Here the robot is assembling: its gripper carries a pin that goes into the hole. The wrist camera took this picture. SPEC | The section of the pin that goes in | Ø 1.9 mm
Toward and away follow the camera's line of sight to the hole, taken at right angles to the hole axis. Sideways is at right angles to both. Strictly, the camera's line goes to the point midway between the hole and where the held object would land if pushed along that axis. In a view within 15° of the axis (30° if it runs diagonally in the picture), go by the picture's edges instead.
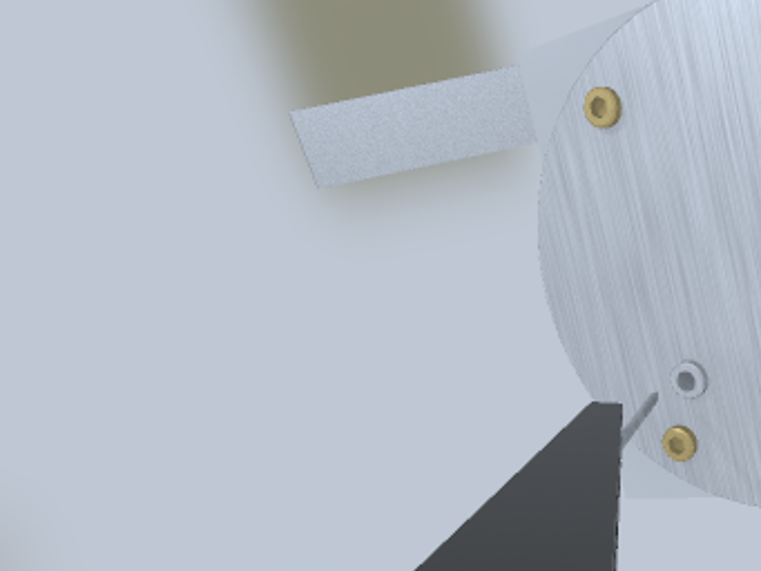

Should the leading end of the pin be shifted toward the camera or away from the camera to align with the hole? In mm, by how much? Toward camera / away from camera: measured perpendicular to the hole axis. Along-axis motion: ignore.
toward, 1.9 mm

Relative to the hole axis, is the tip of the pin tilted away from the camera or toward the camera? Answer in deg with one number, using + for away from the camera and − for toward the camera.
11.0

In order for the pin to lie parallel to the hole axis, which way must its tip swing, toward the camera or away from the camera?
toward

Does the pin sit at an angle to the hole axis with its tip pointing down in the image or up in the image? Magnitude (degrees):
up, 10.4 deg
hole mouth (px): (686, 381)
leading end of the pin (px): (657, 392)
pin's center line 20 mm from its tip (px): (622, 439)
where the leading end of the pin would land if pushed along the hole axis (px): (676, 381)
